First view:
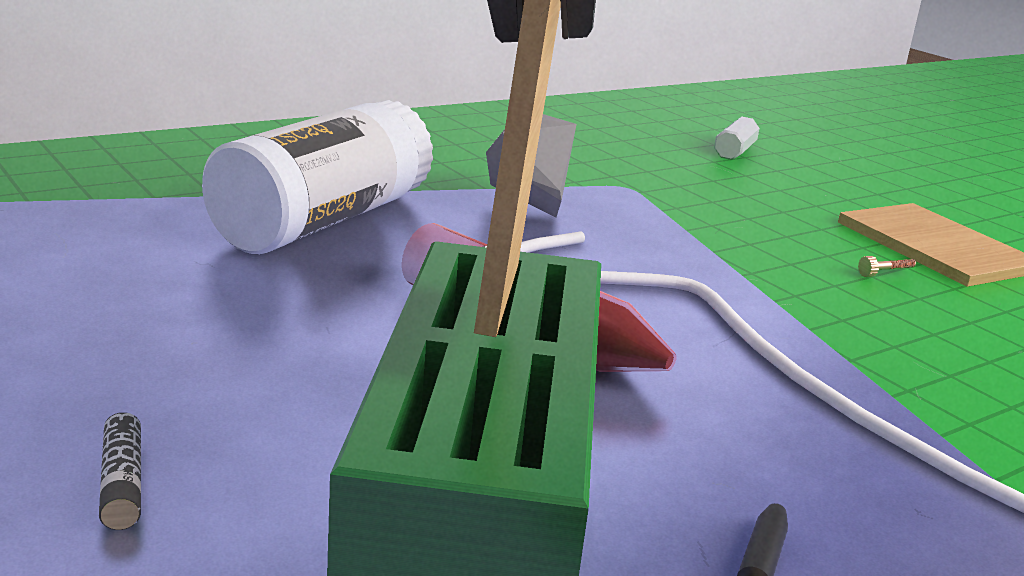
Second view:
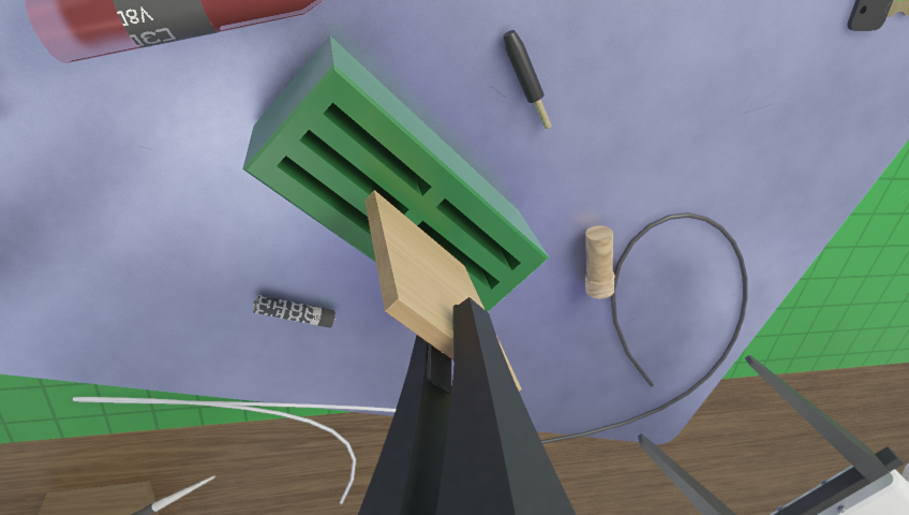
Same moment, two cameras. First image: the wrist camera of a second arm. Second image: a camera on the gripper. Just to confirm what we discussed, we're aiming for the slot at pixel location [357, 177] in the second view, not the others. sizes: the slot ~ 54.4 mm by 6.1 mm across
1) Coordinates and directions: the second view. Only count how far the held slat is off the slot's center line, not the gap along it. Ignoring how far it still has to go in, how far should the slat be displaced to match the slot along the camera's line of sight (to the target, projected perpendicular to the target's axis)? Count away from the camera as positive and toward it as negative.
-26 mm

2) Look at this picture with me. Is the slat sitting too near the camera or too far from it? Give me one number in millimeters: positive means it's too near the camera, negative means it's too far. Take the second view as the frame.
-26 mm

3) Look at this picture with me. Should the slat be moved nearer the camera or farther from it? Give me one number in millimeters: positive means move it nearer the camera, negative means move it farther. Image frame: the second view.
+26 mm

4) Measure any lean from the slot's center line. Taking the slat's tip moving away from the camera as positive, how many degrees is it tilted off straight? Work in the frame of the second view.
5°

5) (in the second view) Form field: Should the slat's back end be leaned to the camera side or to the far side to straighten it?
The back end should be leaned 5° to the far side.

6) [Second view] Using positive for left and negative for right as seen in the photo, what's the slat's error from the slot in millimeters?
-19 mm

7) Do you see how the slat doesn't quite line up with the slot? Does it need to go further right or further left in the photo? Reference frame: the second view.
It needs to go further left.

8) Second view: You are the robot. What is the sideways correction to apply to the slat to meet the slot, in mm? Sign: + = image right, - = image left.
-19 mm
